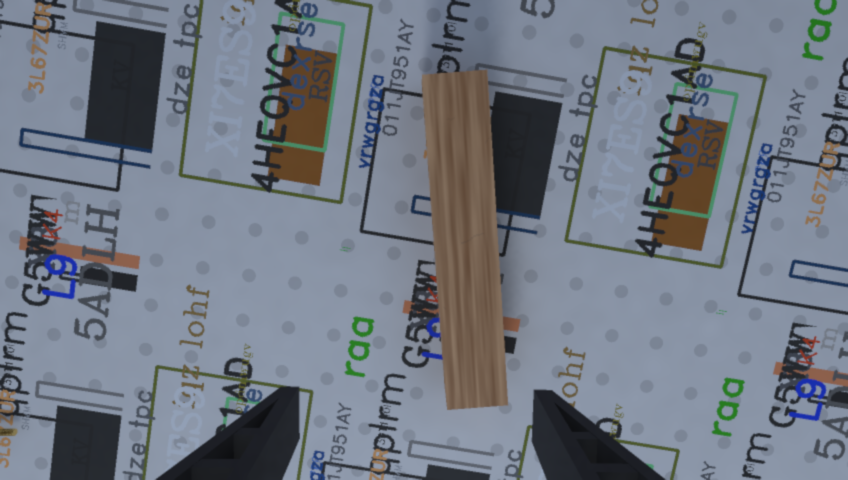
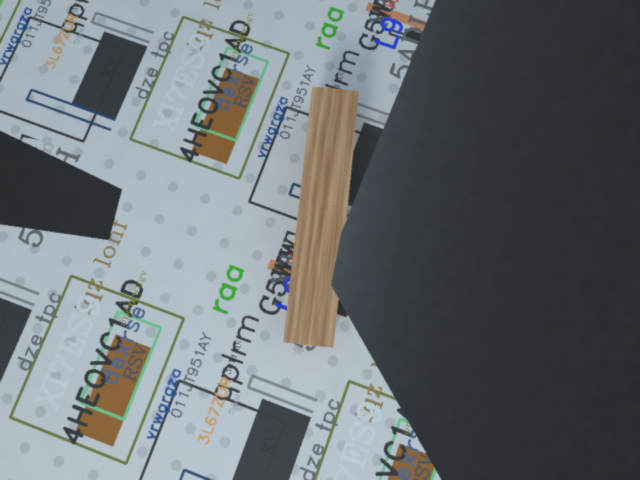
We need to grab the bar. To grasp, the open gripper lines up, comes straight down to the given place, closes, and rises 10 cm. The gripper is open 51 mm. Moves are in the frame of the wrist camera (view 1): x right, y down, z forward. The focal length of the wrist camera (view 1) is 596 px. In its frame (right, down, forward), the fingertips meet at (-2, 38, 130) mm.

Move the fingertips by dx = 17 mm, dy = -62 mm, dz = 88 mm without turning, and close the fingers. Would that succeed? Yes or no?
Yes
